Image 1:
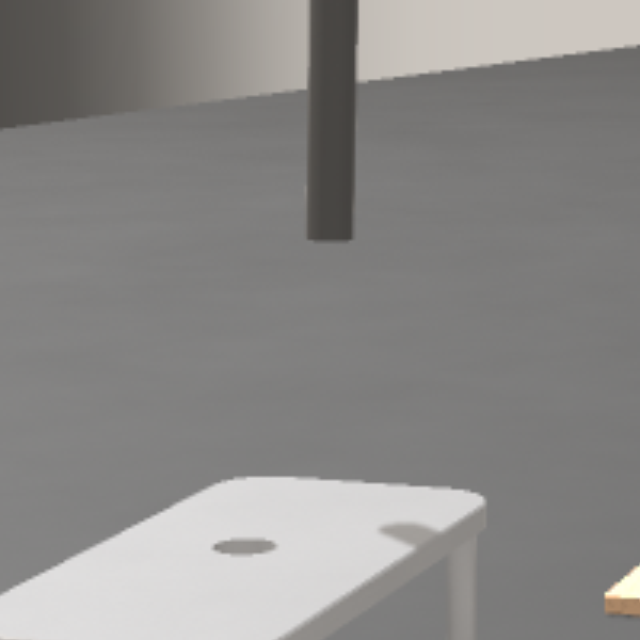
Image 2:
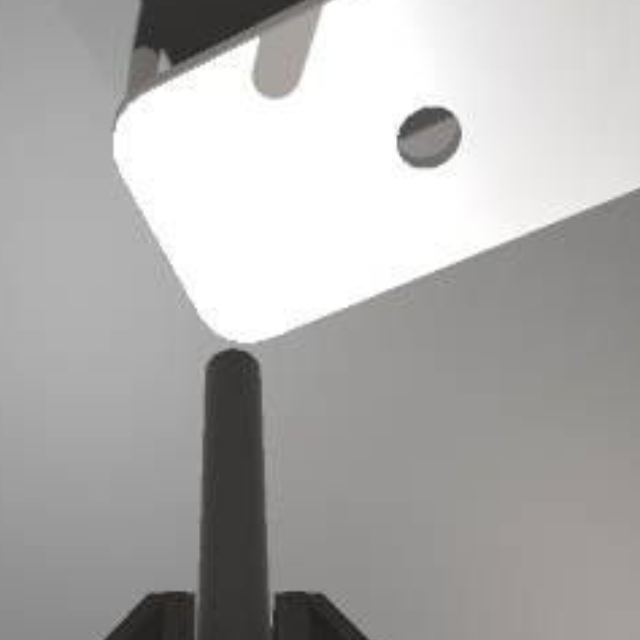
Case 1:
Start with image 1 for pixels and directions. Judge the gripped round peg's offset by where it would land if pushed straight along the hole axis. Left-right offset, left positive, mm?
-14.7 mm
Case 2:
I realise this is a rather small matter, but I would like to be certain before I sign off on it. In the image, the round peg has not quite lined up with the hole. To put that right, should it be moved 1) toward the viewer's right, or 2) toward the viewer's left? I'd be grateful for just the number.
2
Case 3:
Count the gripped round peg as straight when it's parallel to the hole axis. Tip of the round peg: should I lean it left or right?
Right.
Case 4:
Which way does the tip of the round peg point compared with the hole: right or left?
Left
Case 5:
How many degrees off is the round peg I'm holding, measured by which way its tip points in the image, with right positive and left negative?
-2°
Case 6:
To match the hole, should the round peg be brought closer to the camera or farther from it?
Closer
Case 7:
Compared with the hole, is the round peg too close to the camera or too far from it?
Too far
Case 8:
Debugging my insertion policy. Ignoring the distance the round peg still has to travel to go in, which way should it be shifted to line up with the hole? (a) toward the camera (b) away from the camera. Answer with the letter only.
a
